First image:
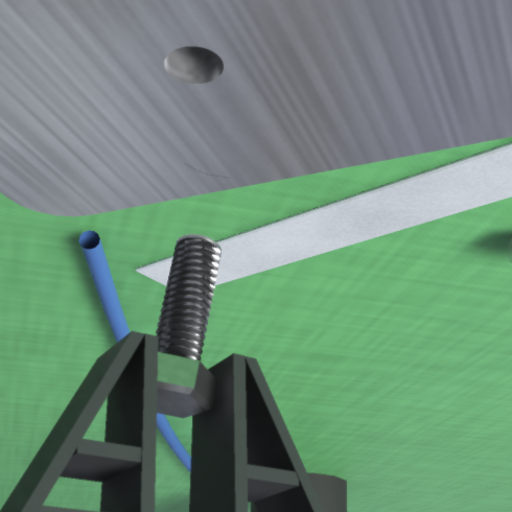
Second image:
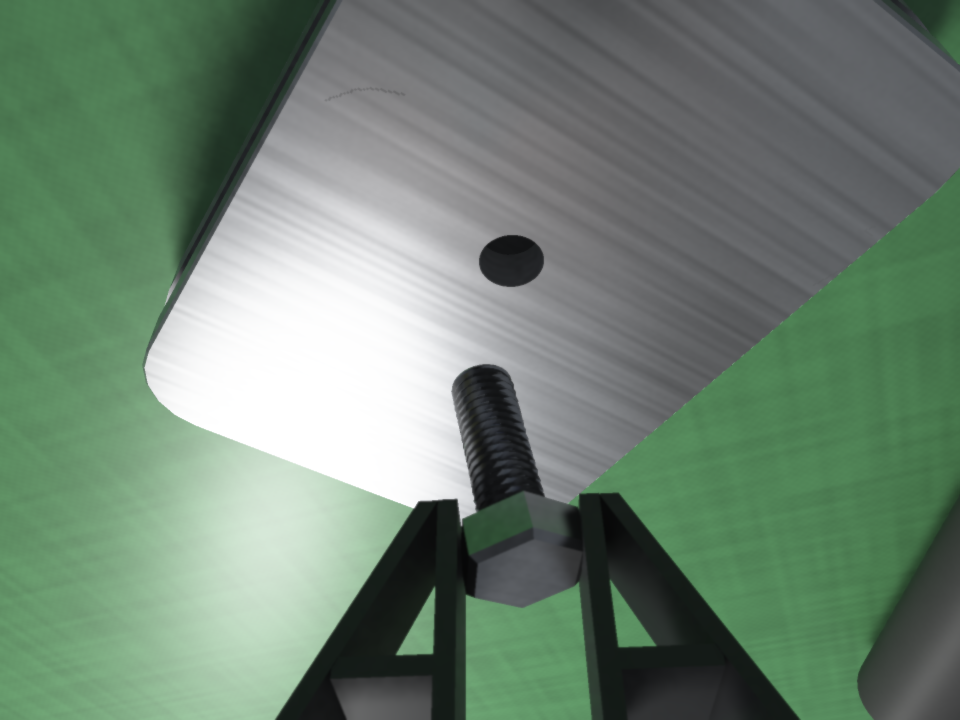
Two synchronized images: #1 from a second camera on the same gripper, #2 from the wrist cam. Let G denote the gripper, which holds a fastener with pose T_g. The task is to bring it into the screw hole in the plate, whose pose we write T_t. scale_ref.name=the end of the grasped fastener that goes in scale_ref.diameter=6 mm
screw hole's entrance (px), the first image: (194, 65)
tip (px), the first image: (199, 246)
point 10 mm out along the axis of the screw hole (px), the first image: (191, 133)
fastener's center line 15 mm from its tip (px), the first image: (176, 354)
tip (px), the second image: (481, 385)
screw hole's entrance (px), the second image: (511, 261)
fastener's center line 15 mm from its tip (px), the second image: (512, 511)
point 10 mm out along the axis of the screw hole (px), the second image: (514, 318)
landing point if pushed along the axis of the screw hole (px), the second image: (479, 239)
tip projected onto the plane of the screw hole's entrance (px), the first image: (205, 87)

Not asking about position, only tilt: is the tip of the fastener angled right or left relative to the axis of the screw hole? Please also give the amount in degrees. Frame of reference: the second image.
9° left

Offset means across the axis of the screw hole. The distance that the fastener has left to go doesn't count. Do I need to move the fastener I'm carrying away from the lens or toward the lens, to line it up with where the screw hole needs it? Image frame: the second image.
I need to move it away from the lens.

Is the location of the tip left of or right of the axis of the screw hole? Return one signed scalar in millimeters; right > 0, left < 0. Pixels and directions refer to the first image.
2

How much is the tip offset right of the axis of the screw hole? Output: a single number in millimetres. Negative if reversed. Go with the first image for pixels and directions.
2
